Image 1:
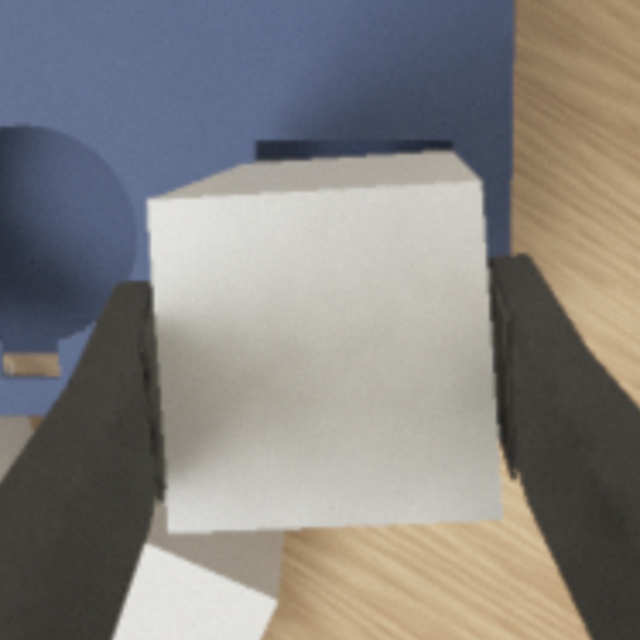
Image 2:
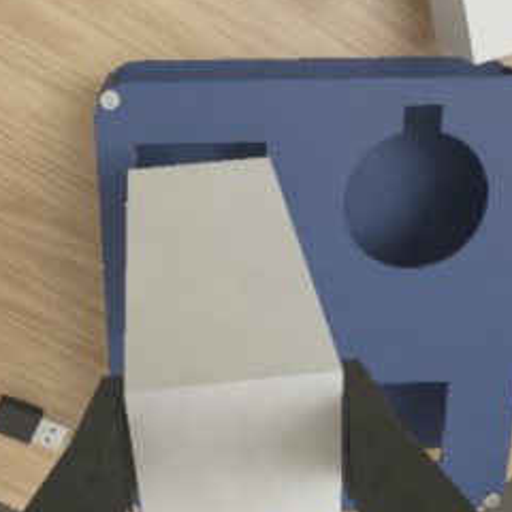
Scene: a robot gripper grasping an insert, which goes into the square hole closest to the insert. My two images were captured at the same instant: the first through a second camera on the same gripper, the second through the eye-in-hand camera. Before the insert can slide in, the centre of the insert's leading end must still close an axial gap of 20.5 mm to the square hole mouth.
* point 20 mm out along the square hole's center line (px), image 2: (203, 225)
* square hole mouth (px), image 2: (202, 205)
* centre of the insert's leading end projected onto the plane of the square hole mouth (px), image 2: (202, 205)
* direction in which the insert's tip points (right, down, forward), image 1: [0.08, 0.01, 1.00]
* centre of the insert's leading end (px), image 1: (354, 262)
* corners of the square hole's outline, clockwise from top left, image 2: (135, 144), (266, 141), (264, 263), (140, 265)
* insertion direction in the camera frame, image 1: [0.04, -0.14, 0.99]
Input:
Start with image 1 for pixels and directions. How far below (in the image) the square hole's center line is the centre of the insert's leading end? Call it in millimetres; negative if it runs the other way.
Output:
+0.1
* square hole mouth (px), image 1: (354, 236)
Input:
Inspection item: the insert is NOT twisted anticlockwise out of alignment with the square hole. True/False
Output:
False
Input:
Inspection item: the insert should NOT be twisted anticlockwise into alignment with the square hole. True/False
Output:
True
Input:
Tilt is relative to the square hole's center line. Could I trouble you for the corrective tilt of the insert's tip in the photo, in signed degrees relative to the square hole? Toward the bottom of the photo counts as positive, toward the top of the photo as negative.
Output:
-8°
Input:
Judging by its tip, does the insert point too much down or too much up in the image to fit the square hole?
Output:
down
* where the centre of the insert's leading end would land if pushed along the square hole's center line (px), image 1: (353, 236)
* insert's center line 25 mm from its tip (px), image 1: (349, 278)
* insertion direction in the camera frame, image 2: [-0.04, -0.37, 0.93]
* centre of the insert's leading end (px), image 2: (203, 226)
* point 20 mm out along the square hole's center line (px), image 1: (354, 260)
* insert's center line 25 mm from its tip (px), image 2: (209, 267)
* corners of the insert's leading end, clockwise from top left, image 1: (244, 164), (452, 151), (466, 361), (257, 371)
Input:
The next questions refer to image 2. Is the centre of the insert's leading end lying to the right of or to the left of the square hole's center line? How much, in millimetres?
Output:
0.1 mm right
